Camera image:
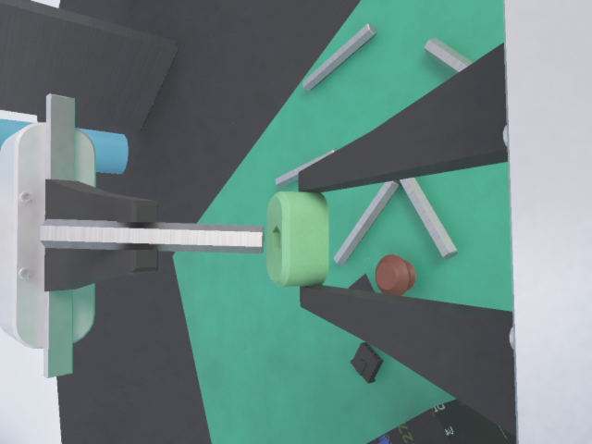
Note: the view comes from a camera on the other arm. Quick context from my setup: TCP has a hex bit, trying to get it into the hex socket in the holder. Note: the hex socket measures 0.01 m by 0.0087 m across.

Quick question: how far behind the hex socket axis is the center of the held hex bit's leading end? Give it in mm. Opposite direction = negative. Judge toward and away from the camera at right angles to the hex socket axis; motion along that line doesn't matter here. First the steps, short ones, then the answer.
Tip at (263, 239), hex socket at (276, 240)
Gap along the axis ≈ 4.0 mm
Pushed straight in, it lands at (274, 239)
Its miss has a component of 1.6 px away from the viewer
Scale that way ≈ 0.95 px/mm
Offset = 1.6 / 0.95 = 1.7 mm
So: 1.7
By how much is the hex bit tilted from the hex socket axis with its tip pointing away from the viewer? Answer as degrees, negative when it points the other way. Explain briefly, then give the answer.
If it were straight, the hex bit would be seen about 73° from end-on
It's seen about 91° from end-on
Its back end leans 91 - 73 = 18° away from the viewer, so its tip points toward the viewer
So: -18
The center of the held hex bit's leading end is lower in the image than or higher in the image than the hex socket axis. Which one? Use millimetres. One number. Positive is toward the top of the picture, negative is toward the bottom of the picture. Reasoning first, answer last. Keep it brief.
Tip at (263, 239), hex socket at (276, 240)
Gap along the axis ≈ 4.0 mm
Pushed straight in, it lands at (274, 239)
Its miss has a component of 0.3 px toward the top of the picture
Scale that way ≈ 2.92 px/mm
Offset = 0.3 / 2.92 = 0.1 mm
So: 0.1
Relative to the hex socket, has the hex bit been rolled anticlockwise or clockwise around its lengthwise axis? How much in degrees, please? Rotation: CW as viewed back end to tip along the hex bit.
3° anticlockwise
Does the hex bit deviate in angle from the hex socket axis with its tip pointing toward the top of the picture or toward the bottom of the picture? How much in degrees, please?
2° down
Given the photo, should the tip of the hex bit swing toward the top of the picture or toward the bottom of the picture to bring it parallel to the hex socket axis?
Up
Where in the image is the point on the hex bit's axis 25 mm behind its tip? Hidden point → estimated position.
(189, 237)
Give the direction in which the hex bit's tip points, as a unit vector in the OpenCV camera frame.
[1.00, 0.03, 0.06]
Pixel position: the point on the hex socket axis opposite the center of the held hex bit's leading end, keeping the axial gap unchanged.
(265, 240)
